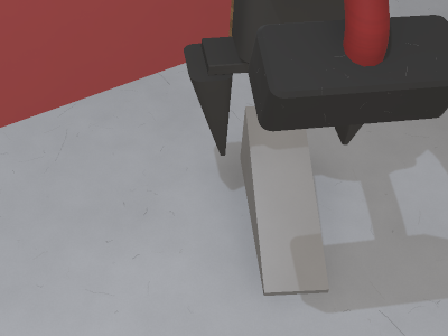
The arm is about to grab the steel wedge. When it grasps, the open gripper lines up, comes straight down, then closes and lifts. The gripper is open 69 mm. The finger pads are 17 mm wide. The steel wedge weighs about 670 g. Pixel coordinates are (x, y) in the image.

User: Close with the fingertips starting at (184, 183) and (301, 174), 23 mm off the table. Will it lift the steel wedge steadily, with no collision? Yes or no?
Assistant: No
